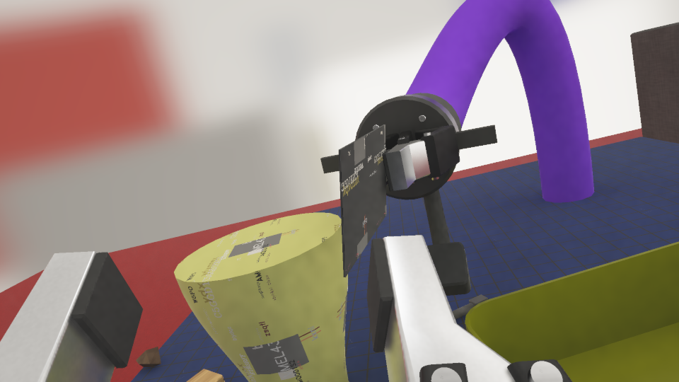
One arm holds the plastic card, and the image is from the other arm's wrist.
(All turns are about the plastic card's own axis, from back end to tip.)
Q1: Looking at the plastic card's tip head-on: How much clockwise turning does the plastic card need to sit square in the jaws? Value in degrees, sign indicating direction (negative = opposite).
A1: -11
